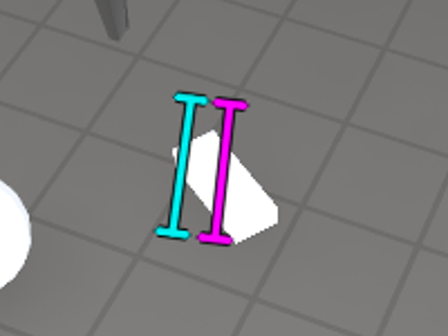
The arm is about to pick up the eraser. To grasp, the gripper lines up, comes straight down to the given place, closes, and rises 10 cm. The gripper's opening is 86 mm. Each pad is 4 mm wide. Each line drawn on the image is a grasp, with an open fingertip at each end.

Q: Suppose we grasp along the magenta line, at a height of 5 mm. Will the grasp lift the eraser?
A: Yes
